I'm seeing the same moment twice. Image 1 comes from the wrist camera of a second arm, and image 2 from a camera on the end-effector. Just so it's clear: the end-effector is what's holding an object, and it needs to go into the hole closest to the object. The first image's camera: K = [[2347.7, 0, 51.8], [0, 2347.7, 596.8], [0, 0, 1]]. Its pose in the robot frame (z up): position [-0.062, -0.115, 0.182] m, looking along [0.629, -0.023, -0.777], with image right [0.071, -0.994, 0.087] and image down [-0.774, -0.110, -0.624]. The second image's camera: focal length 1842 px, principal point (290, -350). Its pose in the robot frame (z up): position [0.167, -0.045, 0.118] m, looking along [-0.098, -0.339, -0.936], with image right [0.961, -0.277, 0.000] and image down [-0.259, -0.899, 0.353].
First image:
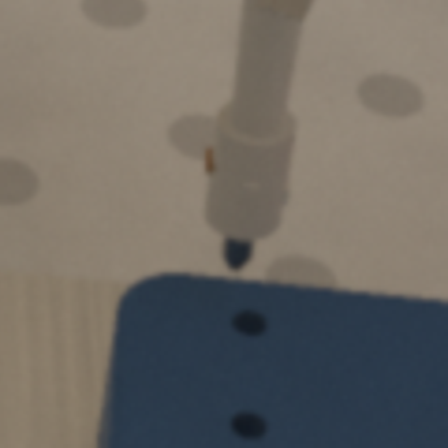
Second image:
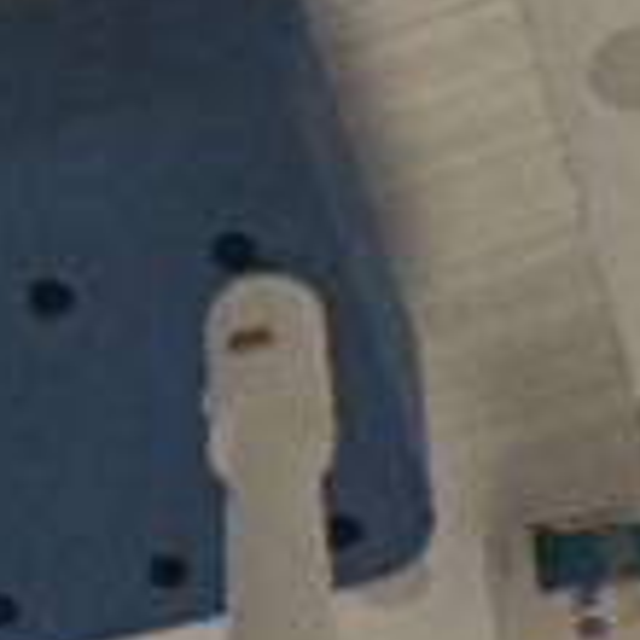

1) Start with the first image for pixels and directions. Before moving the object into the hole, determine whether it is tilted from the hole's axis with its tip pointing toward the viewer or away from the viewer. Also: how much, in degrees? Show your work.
Tip at (235, 267)
30 mm back along its center line: (267, 46)
If it were straight, that would be at (277, 57)
The difference has a component of 9.5 px away from the viewer
At about 5.93 px/mm, that's 9.5 / 5.93 = 1.6 mm
Its rear end leans asin(1.6 / 30) = 3° that way, so its tip points toward the viewer
=> Toward, 3°
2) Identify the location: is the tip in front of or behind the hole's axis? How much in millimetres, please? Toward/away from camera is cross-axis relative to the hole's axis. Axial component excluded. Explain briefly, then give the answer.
The first image: tip at (235, 267), hole at (249, 323)
The second image: tip at (262, 262), hole at (234, 252)
Let g be the gap along the axis, d the offset away from the first image's camera, and s the offset to the right in the first image
s ≈ -3.0 mm
In the first image it looks 5.9 mm out along the axis: 0.72 g + 0.69 d + 0.01 s = 5.9
In the second image it looks 2.3 mm across the axis (right is positive): 0.98 d + 0.2 s = 2.3
Solving: g = 5.4 mm, d = 3.0 mm
=> Behind, 3.0 mm
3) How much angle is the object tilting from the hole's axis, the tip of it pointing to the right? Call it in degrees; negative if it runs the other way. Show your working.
Tip at (235, 267)
30 mm back along its center line: (267, 46)
If it were straight, that would be at (277, 57)
The difference has a component of 11.7 px to the left
At about 9.52 px/mm, that's 11.7 / 9.52 = 1.2 mm
Its rear end leans asin(1.2 / 30) = 2° that way, so its tip points to the right
=> 2
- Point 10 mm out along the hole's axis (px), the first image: (263, 259)
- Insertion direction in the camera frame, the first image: [-0.09, 0.62, 0.78]
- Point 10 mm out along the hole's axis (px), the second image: (230, 336)
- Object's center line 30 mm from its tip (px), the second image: (277, 552)
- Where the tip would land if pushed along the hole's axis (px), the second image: (263, 219)
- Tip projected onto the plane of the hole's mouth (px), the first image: (228, 301)
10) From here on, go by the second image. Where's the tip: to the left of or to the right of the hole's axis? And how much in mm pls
Right, 2.3 mm
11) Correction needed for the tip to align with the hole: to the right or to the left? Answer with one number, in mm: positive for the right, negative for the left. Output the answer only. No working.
-2.3
